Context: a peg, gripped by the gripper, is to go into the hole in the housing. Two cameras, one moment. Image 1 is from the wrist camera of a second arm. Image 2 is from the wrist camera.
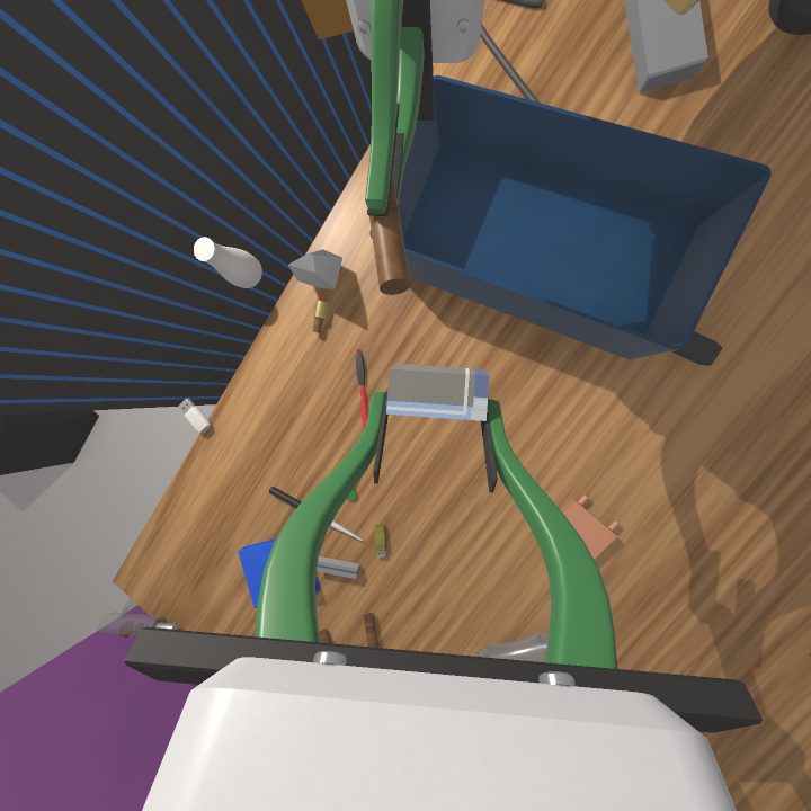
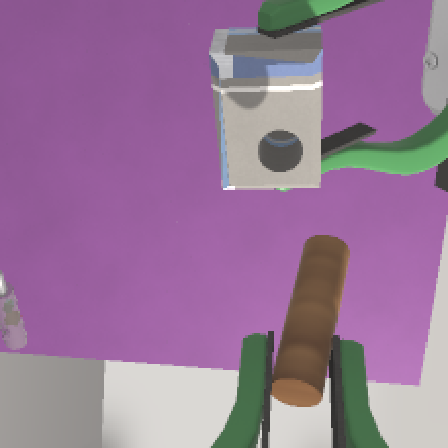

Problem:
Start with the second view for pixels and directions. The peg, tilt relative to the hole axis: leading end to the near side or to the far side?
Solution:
near side
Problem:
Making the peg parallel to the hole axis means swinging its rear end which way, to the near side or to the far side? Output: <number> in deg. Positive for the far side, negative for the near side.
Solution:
-13
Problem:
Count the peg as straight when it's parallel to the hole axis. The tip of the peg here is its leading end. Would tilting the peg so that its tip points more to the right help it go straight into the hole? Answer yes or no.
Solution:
no
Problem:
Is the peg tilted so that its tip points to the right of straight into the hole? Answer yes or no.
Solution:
yes
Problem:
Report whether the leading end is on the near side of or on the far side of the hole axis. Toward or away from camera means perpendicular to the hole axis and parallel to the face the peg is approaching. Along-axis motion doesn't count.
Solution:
far side
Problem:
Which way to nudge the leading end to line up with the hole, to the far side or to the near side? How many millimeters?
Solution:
10.5 mm to the near side
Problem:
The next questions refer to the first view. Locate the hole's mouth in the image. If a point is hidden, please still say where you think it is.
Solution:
(422, 367)
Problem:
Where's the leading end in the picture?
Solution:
(395, 287)
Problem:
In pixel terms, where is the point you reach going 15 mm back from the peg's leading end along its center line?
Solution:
(388, 244)
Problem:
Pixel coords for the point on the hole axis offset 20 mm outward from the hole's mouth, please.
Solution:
(426, 309)
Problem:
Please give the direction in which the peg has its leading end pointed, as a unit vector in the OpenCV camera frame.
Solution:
[0.14, 0.97, -0.17]
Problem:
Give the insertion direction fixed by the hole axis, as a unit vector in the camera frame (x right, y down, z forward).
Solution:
[-0.07, 1.00, 0.01]
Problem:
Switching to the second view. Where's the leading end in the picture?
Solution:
(326, 251)
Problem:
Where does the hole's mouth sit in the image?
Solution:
(280, 151)
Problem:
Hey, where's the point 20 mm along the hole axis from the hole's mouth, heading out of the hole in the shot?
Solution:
(277, 198)
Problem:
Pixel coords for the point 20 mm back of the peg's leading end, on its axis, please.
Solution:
(309, 327)
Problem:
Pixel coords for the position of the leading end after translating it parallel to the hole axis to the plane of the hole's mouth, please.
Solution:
(323, 191)
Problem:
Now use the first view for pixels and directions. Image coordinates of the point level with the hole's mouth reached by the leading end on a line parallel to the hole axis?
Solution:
(389, 362)
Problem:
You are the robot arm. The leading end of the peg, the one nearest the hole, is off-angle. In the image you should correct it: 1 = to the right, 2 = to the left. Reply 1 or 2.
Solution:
2
